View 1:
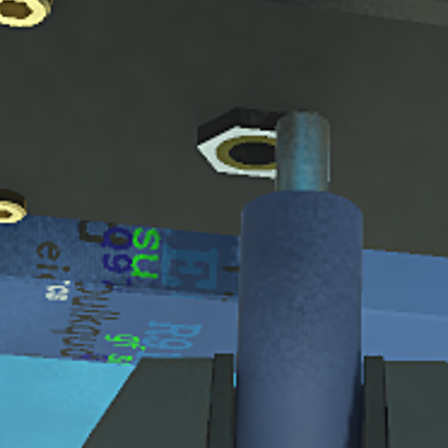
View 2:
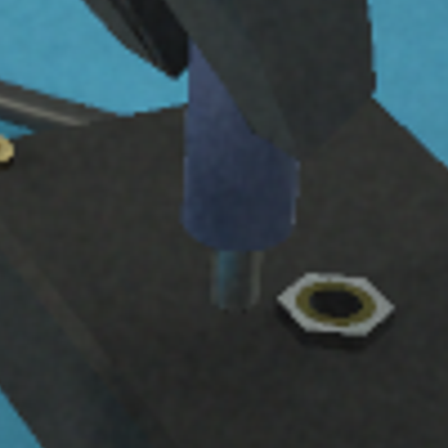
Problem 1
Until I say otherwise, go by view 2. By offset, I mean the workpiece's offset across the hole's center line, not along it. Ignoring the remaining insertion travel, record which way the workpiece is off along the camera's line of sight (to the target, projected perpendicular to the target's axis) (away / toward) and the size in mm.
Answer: Toward, 3.8 mm

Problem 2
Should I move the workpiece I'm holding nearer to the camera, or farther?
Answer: I should move it farther.

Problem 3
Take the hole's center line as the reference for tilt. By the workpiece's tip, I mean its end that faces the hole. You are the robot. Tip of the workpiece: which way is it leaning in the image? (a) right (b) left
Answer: a

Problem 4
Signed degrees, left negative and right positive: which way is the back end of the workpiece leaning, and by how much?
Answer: -1.6°

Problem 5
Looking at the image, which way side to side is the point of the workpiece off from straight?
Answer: Right

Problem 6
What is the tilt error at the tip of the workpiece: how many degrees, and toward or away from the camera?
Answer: 1.7° away from the camera

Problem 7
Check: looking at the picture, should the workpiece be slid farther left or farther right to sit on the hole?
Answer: Farther right

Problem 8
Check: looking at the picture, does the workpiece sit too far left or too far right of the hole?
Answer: Too far left
